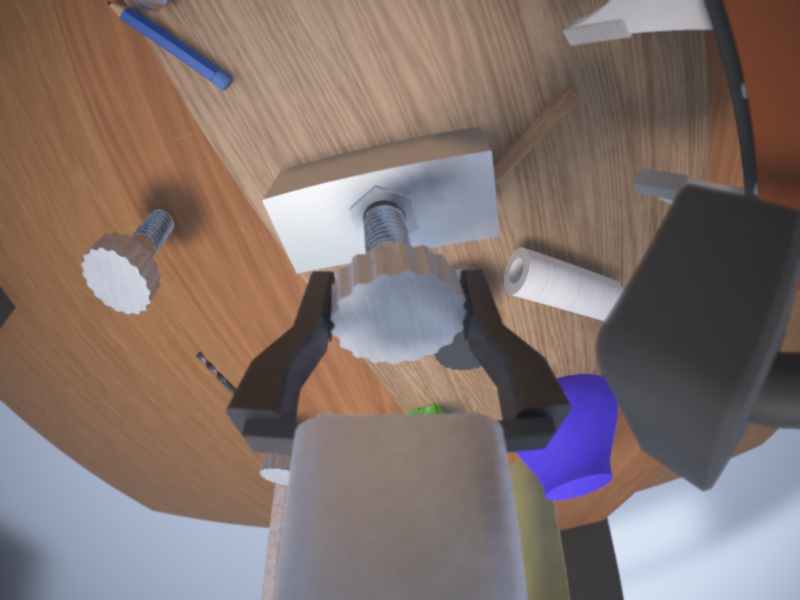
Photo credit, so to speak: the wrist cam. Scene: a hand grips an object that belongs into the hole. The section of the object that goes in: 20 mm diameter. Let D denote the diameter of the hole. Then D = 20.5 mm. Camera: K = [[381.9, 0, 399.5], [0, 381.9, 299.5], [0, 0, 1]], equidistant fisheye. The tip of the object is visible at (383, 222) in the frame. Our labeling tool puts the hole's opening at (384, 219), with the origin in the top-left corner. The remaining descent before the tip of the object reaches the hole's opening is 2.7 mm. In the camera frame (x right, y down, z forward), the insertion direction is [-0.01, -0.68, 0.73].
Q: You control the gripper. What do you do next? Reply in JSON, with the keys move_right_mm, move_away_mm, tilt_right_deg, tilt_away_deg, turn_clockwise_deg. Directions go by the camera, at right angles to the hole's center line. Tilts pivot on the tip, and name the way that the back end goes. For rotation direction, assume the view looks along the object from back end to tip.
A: {"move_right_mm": 0.1, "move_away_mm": 0.0, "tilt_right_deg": -6, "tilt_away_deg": -2, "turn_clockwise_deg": 0}
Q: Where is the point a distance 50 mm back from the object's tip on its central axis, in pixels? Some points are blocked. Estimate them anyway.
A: (396, 297)
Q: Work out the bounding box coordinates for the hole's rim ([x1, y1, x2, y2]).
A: [362, 200, 405, 236]
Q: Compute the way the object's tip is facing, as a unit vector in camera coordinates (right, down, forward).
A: [-0.12, -0.71, 0.70]
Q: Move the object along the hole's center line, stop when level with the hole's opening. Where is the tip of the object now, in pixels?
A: (384, 219)
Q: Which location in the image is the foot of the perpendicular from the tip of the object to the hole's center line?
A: (384, 221)
